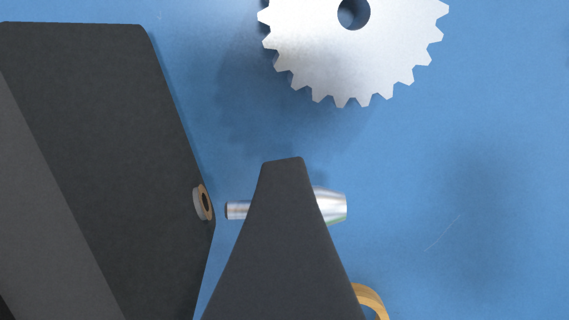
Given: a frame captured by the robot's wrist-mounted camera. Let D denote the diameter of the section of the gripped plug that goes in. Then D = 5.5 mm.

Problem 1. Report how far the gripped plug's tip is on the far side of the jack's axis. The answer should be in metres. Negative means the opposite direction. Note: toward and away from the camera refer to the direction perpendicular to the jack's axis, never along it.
-0.0107
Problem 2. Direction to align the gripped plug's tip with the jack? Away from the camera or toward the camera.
Away
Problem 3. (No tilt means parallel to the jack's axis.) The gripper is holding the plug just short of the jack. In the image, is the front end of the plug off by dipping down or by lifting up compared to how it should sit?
up
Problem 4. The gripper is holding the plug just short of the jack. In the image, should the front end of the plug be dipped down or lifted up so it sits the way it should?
down
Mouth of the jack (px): (205, 202)
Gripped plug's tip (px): (225, 210)
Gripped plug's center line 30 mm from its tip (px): (333, 206)
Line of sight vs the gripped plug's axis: 84°
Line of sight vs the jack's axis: 75°
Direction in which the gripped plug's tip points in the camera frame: [-1.00, 0.03, -0.04]
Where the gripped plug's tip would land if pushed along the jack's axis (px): (199, 217)
